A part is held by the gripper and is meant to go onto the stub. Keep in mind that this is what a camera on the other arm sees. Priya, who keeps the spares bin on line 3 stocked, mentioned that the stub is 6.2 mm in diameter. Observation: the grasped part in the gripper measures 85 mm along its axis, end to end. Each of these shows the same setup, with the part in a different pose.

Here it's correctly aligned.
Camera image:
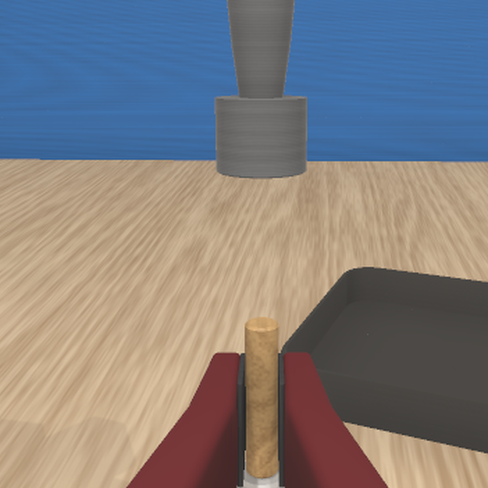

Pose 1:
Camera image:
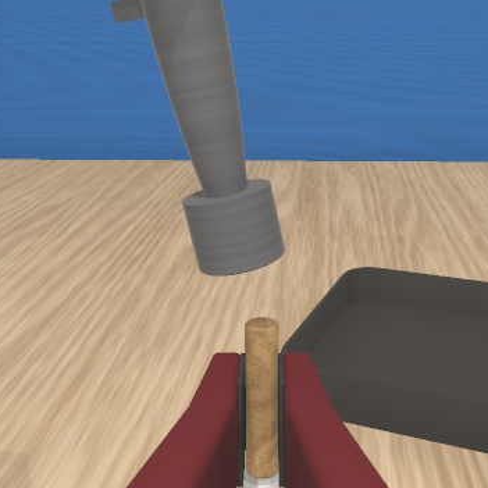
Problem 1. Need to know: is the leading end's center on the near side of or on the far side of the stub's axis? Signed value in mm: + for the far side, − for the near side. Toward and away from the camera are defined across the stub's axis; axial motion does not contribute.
-1

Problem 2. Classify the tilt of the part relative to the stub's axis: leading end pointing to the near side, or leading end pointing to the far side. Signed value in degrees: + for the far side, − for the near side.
1

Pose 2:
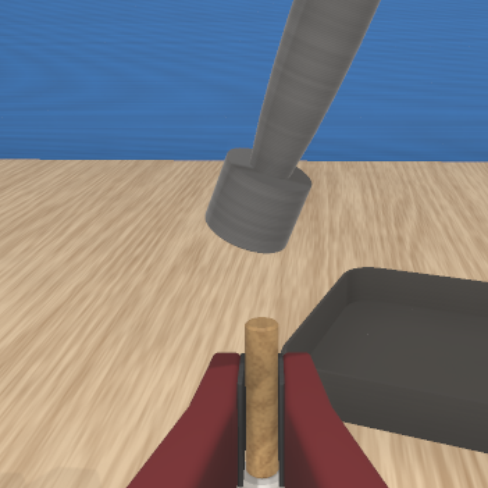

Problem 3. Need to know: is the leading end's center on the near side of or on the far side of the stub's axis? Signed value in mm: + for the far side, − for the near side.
2

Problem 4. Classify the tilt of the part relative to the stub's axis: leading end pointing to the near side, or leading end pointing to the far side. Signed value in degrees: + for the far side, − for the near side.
12

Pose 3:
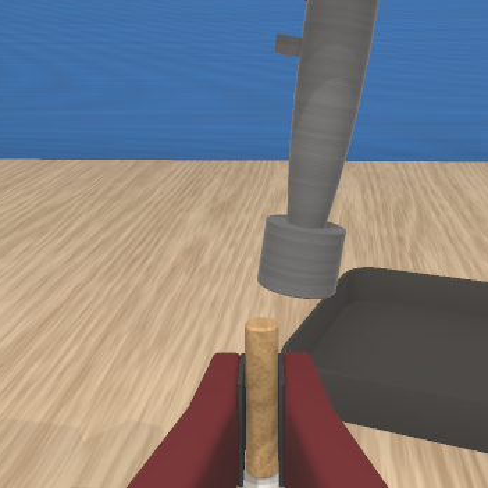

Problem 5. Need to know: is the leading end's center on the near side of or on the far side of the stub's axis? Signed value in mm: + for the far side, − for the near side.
10

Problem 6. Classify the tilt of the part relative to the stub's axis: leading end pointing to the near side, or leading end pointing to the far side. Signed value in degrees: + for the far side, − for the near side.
-2

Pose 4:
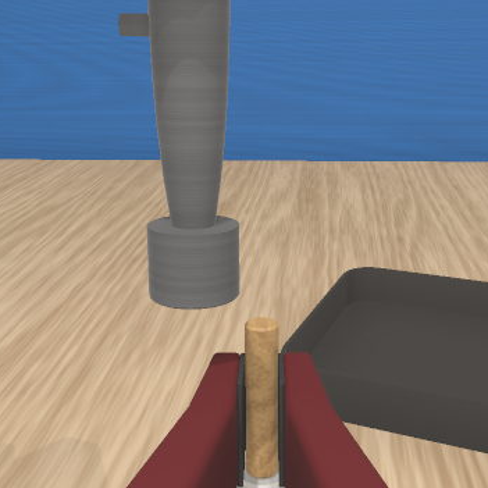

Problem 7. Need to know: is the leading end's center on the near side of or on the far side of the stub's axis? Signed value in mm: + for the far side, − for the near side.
-4

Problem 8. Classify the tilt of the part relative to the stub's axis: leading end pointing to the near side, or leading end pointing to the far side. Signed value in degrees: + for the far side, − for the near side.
0

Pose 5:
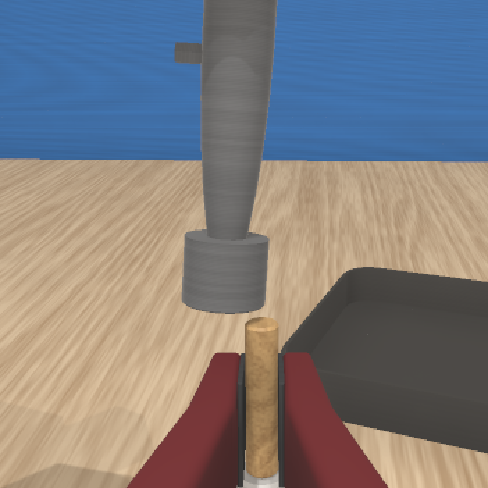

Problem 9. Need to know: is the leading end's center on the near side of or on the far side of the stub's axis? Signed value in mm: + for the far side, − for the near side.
4

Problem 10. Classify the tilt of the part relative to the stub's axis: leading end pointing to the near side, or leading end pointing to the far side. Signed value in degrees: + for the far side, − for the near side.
-5

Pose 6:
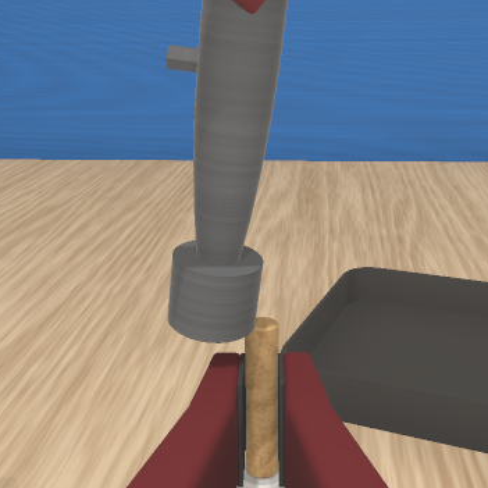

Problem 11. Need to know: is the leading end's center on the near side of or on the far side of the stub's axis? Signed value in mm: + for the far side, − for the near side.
-3

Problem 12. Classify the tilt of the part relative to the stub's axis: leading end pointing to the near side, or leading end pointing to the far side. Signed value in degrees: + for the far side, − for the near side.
7

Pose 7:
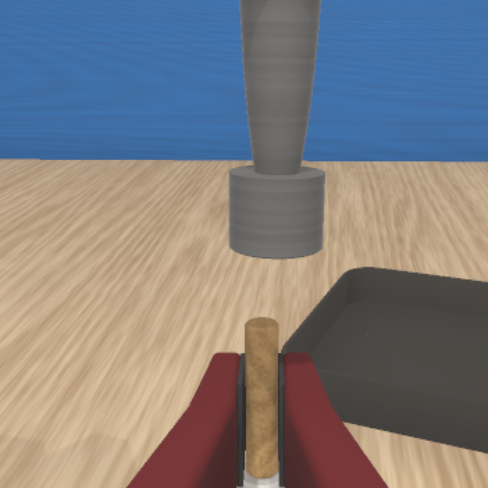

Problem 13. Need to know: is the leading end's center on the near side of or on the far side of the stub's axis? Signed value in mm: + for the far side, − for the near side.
-7

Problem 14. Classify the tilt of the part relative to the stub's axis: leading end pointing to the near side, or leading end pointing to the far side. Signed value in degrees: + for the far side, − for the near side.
0
